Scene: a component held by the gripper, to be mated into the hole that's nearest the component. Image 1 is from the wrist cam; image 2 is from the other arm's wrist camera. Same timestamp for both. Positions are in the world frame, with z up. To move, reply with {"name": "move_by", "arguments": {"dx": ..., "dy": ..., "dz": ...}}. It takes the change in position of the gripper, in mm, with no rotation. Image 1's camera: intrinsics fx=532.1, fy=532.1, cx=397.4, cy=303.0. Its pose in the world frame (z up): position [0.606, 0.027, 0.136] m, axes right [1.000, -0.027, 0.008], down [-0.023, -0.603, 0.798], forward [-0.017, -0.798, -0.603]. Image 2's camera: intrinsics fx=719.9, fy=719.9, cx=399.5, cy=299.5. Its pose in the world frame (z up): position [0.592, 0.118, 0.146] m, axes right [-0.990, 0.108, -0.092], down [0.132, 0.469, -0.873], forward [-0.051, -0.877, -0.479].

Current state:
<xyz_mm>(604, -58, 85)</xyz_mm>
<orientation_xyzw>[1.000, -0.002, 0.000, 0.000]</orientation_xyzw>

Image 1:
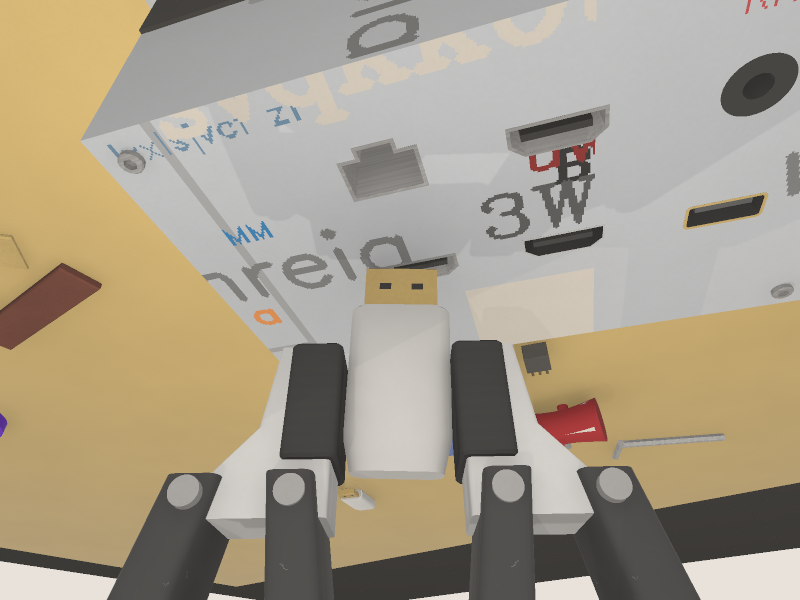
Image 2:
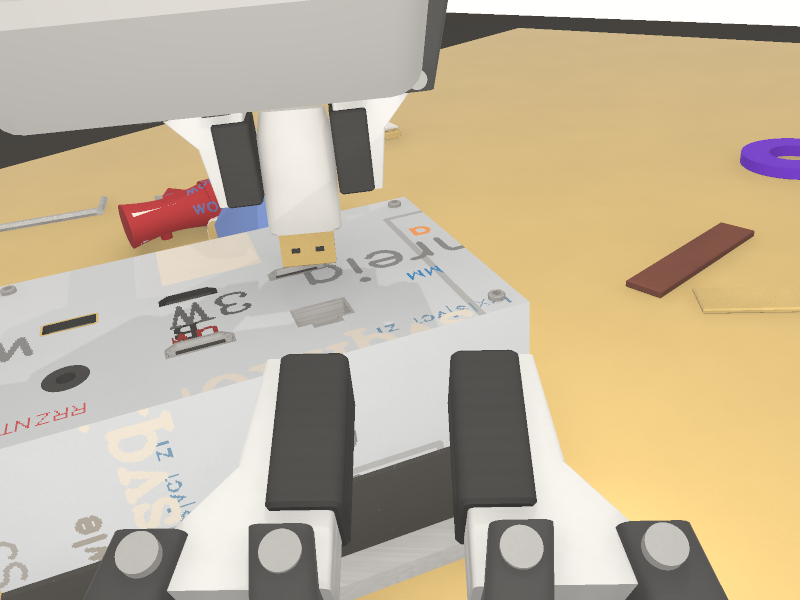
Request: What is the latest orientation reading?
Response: [1.000, -0.002, 0.000, 0.000]

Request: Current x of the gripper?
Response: 604
